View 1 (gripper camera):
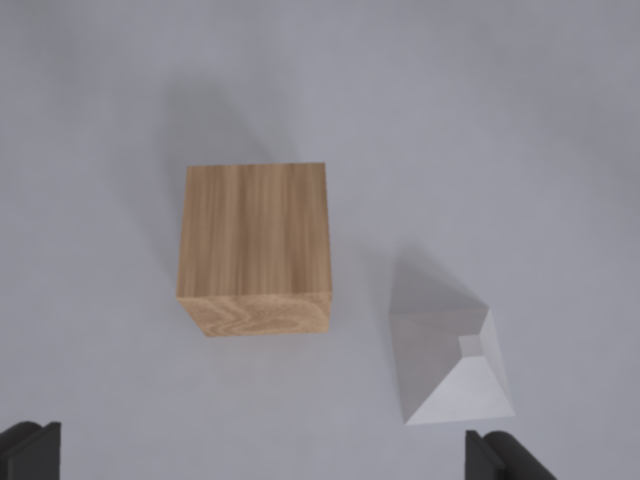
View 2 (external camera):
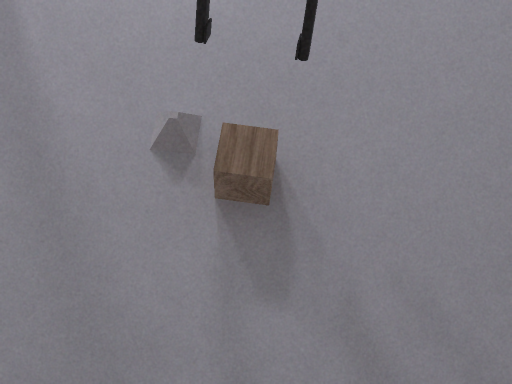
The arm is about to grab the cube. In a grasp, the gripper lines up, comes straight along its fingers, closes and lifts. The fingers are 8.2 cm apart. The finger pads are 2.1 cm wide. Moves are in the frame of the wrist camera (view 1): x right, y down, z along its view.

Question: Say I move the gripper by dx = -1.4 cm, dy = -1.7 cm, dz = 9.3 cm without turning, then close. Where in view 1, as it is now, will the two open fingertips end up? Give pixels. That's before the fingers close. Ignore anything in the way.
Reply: [152, 316] and [360, 320]

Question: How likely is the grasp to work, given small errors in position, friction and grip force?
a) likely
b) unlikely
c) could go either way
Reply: a

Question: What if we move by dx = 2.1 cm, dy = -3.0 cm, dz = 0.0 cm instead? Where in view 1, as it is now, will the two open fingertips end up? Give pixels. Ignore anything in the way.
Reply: [165, 325] and [567, 334]

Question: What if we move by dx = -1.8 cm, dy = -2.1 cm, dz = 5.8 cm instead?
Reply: [103, 322] and [356, 327]

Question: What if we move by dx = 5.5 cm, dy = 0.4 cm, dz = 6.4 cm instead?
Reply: [326, 392] and [569, 397]
